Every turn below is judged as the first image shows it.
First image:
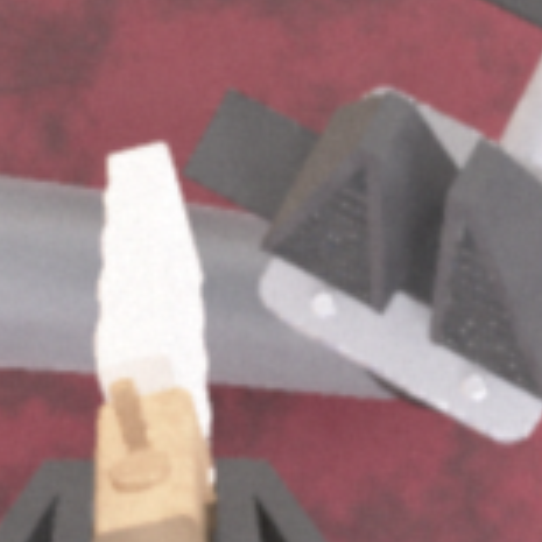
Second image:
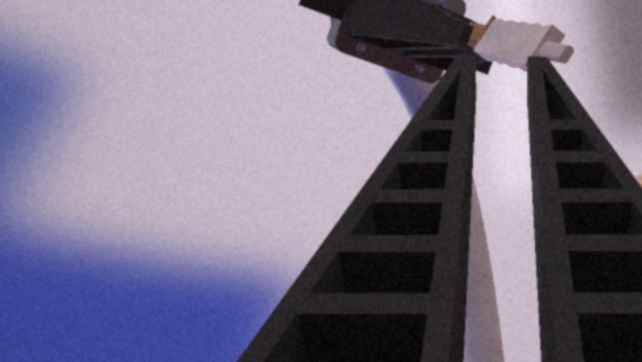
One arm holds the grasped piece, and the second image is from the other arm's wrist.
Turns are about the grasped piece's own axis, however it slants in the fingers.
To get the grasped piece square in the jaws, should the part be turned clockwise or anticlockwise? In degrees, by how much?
14° clockwise
